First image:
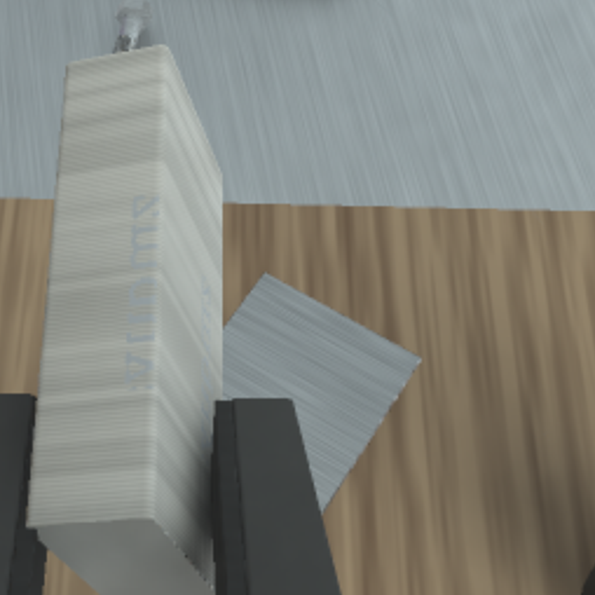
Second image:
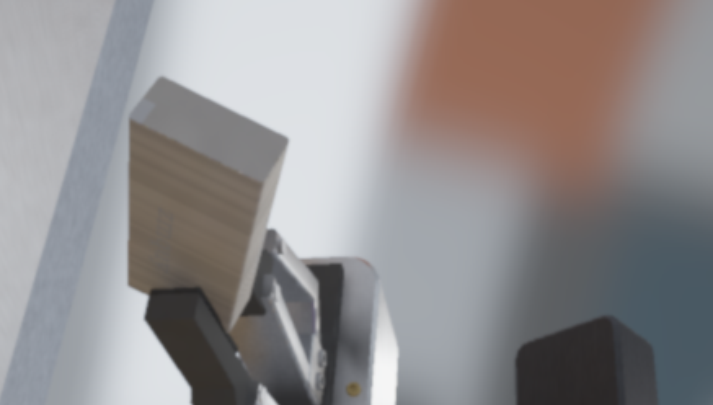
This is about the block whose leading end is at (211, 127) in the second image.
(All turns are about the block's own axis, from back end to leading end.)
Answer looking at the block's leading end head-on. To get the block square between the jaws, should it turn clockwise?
No
